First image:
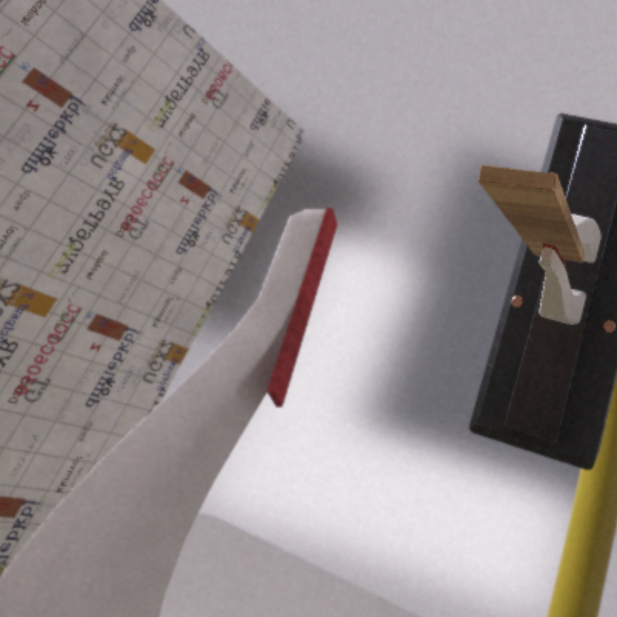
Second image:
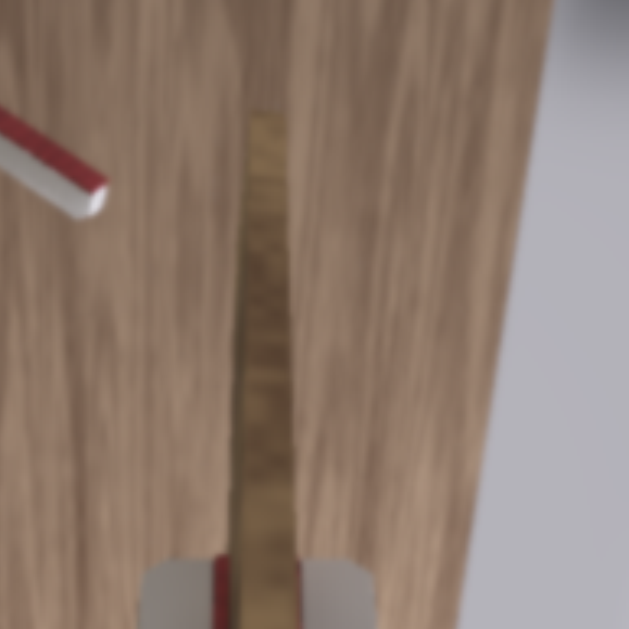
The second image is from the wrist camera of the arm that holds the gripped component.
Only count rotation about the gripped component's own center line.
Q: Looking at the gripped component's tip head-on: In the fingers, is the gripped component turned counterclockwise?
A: Yes

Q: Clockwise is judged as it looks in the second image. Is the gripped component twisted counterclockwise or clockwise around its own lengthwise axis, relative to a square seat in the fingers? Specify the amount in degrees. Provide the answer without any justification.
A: Clockwise, 6°

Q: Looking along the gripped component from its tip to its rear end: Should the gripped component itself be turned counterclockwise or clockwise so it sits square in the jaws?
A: Clockwise
